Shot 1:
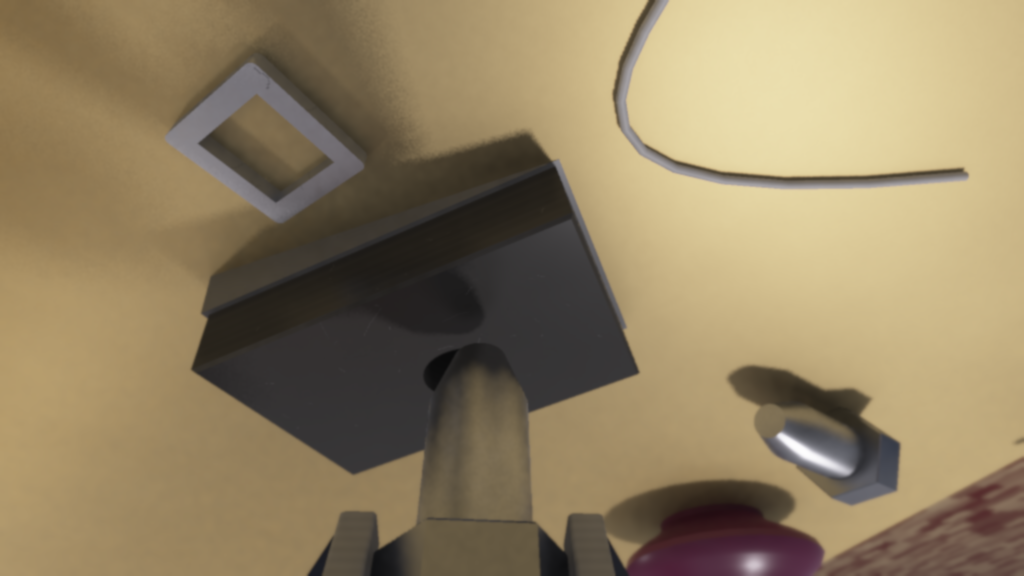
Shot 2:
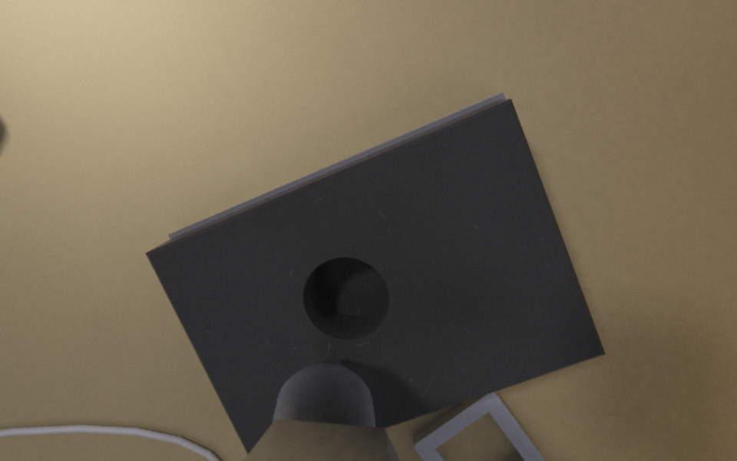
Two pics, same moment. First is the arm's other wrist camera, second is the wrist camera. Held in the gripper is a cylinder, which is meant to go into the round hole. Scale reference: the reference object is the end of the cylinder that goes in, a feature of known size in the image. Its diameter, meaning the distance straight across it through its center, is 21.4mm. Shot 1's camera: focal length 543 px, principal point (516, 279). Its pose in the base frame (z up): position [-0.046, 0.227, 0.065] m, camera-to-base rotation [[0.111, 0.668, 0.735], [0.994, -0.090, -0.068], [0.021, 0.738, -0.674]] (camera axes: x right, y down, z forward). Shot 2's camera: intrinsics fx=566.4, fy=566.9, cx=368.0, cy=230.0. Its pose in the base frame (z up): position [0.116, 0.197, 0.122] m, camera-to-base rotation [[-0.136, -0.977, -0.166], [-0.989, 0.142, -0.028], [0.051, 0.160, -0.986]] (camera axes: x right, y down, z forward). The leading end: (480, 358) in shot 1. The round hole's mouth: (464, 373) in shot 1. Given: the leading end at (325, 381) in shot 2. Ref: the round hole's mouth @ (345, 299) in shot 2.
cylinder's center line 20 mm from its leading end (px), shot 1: (477, 435)
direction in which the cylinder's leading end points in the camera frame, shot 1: [-0.02, -0.70, 0.72]
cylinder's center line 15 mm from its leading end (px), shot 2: (324, 414)
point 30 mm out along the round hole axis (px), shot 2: (327, 349)
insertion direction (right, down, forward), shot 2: [0.08, -0.21, 0.97]
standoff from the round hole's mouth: 9.2 mm
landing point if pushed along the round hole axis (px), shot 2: (331, 364)
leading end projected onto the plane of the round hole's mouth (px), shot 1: (476, 329)
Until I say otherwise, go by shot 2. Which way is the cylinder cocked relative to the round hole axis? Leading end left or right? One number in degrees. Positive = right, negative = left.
-7
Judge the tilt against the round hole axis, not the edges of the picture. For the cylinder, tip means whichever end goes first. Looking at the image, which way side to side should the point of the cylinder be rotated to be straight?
Right
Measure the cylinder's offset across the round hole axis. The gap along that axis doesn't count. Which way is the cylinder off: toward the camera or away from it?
Away from the camera, 18.1 mm.
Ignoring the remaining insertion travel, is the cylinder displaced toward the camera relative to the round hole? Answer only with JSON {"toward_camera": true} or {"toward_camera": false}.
{"toward_camera": false}
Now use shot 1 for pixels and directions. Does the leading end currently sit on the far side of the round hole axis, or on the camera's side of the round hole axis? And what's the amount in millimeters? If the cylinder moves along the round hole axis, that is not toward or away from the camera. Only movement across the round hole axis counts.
17.6 mm to the camera's side
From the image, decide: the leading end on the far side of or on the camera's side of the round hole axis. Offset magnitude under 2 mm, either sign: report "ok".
camera's side
